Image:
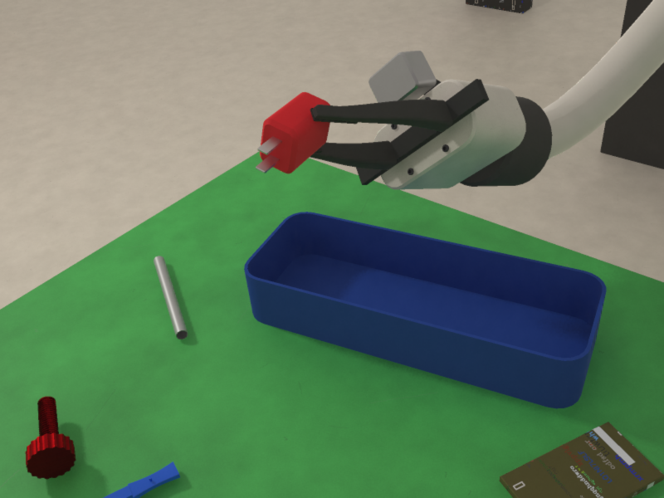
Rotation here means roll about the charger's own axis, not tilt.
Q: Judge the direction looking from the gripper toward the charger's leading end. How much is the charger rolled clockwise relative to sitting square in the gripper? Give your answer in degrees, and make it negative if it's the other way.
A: 31.7

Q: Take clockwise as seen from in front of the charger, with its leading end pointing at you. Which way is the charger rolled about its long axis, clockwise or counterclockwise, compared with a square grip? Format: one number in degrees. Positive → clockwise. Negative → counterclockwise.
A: -31.7

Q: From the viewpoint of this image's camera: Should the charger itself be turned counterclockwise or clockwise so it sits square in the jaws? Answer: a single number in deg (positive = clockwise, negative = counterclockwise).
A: 31.7
